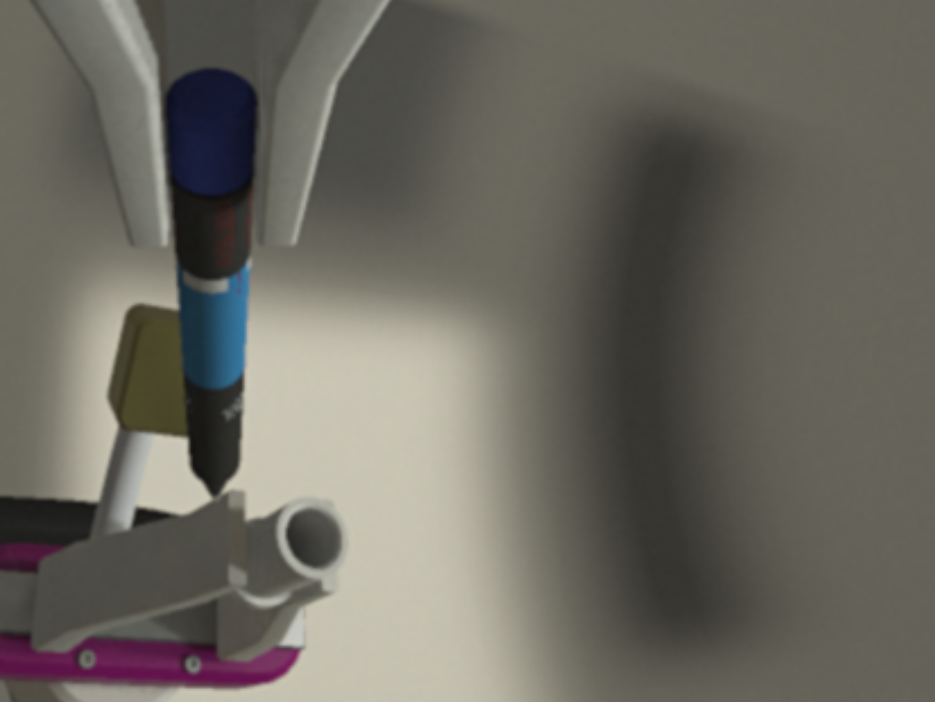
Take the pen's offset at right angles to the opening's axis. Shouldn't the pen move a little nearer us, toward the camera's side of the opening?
No
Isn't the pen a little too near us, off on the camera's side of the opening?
Yes
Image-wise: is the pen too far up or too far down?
Too far up
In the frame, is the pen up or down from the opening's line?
It's up from the line in the frame.
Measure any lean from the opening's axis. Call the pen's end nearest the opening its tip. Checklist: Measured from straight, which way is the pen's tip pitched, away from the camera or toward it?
The tip is pitched 15.0° away from the camera.
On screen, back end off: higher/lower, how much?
Higher, 15.0°
